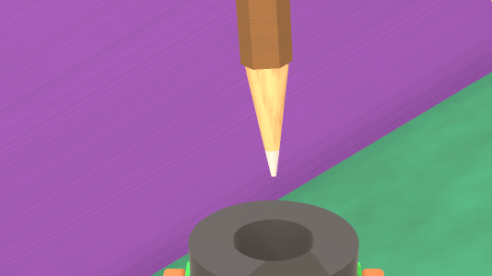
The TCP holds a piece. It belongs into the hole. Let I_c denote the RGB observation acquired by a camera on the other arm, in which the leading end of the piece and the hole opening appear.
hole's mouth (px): (273, 239)
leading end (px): (273, 175)
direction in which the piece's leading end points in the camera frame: [0.07, 0.88, 0.46]
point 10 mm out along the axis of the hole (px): (273, 180)
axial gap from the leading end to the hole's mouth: 9.7 mm
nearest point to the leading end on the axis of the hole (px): (273, 182)
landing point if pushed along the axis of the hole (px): (273, 232)
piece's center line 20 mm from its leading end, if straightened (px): (273, 43)

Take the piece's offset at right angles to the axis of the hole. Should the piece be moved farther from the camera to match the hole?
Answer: No

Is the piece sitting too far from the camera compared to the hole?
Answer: Yes

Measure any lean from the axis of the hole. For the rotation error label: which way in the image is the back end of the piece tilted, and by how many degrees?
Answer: Left, 3°

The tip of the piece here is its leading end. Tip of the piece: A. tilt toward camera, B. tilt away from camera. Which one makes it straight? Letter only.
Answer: B

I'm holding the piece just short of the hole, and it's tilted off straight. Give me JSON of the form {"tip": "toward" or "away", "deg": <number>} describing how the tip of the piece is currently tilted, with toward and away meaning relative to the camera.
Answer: {"tip": "toward", "deg": 2}
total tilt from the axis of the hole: 4°
